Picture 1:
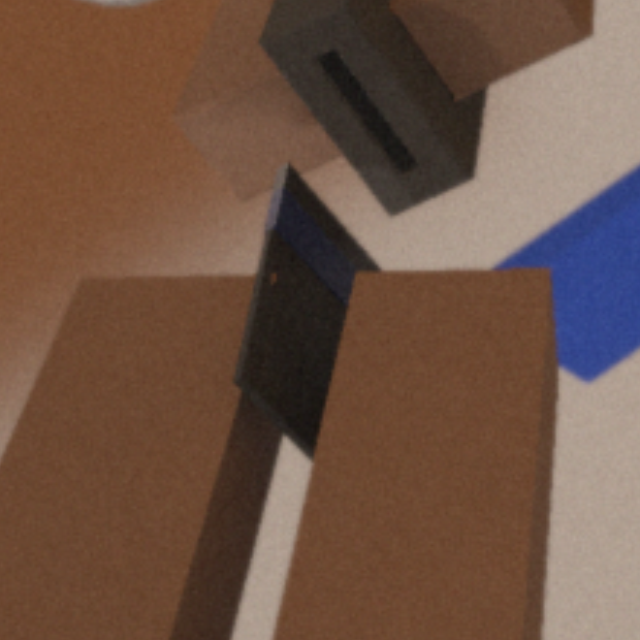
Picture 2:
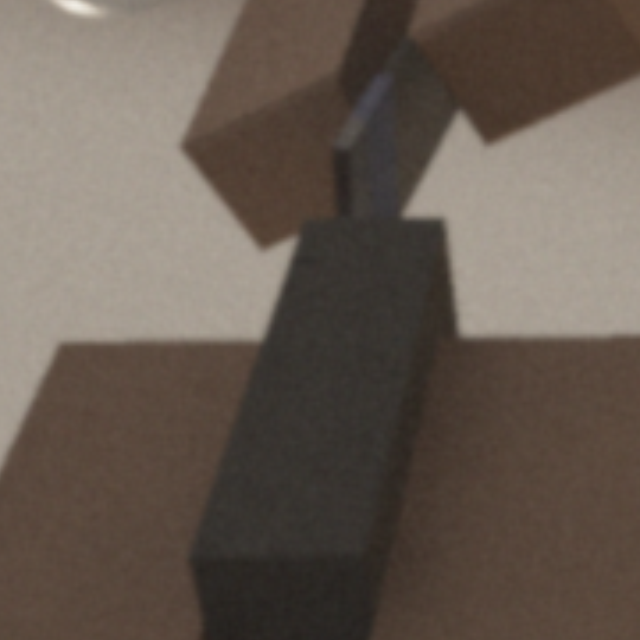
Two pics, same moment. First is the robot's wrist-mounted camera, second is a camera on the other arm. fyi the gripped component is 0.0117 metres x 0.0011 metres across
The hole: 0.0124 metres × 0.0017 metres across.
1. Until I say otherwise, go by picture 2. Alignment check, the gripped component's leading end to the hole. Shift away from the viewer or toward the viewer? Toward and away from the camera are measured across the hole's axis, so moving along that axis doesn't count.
away
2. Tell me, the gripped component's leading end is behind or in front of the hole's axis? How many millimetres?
1.3 mm in front
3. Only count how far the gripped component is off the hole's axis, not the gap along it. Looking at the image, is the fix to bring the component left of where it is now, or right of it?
The fix is to bring it right.
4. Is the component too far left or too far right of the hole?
left
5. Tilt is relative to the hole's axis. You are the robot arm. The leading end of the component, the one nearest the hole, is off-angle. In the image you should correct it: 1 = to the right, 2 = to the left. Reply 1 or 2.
1
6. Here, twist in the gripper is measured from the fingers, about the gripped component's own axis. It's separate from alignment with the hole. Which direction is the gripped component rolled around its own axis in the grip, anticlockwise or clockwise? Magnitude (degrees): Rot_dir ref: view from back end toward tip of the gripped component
31° anticlockwise
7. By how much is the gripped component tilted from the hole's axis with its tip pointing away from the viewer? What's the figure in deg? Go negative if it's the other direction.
0
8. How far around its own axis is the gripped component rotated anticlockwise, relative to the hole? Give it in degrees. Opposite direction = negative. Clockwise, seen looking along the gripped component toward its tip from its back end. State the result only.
+4
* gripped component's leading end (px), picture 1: (330, 220)
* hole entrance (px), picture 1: (368, 115)
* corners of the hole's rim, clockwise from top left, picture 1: (315, 60), (334, 51), (419, 168), (401, 176)
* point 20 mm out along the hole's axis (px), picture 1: (332, 259)
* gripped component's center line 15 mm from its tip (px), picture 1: (315, 322)
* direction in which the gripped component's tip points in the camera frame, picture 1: [-0.10, -0.50, 0.86]
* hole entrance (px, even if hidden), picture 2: (394, 344)
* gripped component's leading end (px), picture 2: (344, 229)
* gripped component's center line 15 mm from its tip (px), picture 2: (407, 119)
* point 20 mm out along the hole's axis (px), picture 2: (439, 172)
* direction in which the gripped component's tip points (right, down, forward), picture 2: [-0.12, 0.52, -0.84]
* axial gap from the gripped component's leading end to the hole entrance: 8.5 mm
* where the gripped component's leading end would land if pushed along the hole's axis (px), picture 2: (320, 306)
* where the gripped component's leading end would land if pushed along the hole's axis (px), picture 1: (345, 162)
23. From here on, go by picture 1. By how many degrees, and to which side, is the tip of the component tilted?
3° to the left
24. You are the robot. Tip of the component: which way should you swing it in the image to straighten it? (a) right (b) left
a
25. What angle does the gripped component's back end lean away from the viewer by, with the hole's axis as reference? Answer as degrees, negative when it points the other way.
-7
